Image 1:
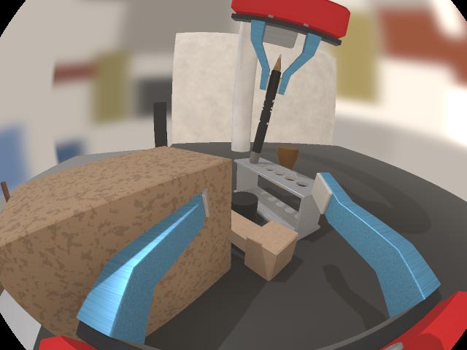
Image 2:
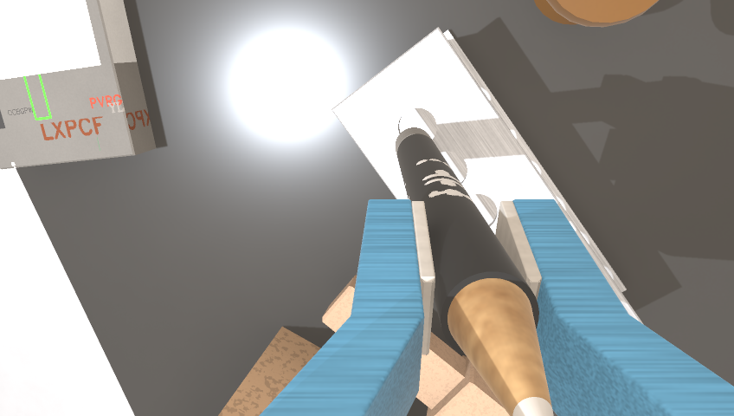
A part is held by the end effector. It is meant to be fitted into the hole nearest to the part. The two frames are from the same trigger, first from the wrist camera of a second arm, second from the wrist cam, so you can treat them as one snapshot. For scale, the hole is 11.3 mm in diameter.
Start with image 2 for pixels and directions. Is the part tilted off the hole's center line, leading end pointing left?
yes

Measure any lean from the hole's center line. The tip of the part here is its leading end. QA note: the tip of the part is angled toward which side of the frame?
Left

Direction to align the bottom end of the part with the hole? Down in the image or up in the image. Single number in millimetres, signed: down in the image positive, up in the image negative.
-5.1

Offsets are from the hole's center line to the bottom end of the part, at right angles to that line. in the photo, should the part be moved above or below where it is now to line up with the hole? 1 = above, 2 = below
1
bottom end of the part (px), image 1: [253, 162]
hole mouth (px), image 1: [254, 161]
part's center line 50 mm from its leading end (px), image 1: [264, 120]
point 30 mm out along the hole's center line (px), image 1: [255, 137]
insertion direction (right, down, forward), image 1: [-0.03, 0.94, 0.34]
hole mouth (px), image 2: [417, 127]
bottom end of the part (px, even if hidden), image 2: [413, 145]
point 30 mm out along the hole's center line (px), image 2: [403, 145]
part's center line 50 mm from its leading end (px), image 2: [432, 187]
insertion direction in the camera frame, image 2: [0.20, -0.27, 0.94]
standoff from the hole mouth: 1.0 mm
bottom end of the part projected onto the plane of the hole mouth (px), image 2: [413, 144]
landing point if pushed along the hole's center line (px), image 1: [253, 162]

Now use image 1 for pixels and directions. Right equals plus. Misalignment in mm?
-1.1 mm

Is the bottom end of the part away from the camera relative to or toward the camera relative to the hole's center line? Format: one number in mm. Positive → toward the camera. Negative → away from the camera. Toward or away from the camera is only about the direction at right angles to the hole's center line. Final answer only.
5.1

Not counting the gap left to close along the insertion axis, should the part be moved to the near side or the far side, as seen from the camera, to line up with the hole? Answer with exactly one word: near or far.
far
